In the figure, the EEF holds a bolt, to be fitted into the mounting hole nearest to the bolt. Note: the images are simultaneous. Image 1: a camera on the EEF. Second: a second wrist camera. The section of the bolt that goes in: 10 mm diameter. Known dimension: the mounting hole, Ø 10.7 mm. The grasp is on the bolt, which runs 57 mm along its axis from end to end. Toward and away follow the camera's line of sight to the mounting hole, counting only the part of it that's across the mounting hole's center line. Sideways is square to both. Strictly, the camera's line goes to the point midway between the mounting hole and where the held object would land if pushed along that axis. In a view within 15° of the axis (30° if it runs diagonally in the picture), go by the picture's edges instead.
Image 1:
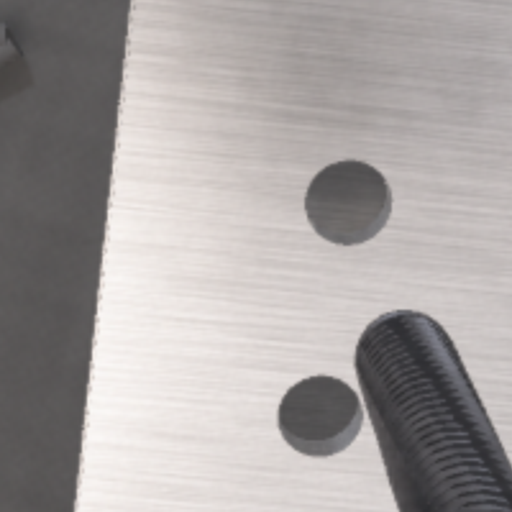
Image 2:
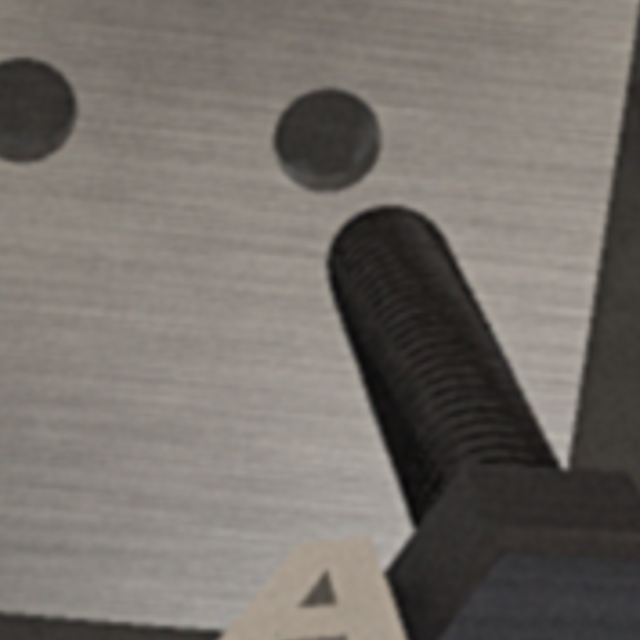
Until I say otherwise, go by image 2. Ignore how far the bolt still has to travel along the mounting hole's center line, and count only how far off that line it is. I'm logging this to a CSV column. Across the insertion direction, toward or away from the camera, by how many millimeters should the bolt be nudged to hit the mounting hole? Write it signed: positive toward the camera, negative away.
-4
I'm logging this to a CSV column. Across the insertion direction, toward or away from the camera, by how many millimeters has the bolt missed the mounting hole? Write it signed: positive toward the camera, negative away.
4
